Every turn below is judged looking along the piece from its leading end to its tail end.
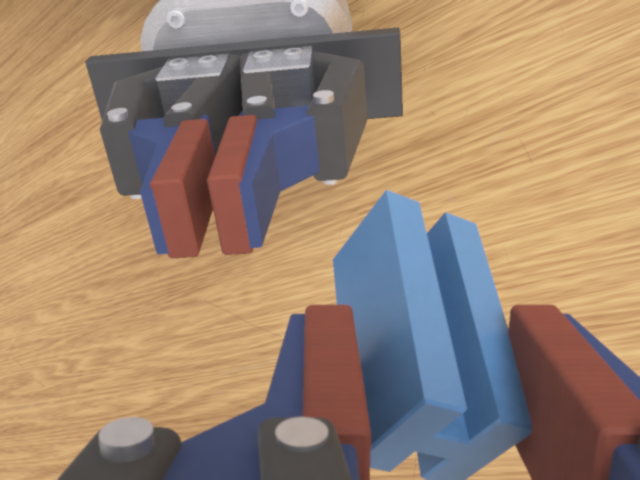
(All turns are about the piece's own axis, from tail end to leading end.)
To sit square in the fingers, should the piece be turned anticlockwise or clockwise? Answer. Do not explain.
Clockwise
